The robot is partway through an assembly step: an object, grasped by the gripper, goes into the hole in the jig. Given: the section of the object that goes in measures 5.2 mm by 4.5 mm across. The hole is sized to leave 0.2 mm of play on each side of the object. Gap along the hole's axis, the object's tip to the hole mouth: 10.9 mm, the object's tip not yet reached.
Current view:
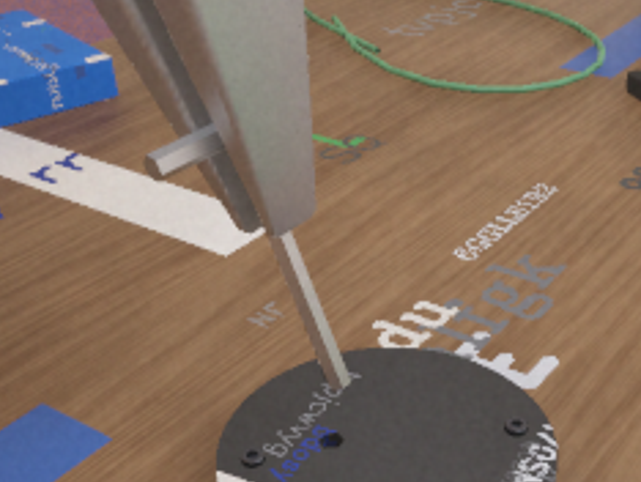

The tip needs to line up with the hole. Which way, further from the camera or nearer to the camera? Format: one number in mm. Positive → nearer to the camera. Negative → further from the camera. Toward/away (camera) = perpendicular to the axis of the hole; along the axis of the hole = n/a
4.6
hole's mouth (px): (331,440)
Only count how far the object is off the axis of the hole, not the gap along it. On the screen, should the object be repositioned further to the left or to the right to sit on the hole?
It should be repositioned further to the left.
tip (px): (340,385)
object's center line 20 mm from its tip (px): (305,300)
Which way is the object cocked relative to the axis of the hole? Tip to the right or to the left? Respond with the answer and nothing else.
right
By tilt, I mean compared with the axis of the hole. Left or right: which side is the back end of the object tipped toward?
Left
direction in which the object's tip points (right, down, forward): [0.32, 0.85, 0.41]
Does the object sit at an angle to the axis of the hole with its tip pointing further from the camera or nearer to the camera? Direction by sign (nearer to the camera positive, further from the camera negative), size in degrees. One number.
14
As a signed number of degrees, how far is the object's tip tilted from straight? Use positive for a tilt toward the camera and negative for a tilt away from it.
+14°
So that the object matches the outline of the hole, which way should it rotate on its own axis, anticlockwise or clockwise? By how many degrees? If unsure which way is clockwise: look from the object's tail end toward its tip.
Can't tell exactly from this view: probably between 22° clockwise and 19° anticlockwise. I'd look again from closer, or from another side.
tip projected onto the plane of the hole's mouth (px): (343,425)
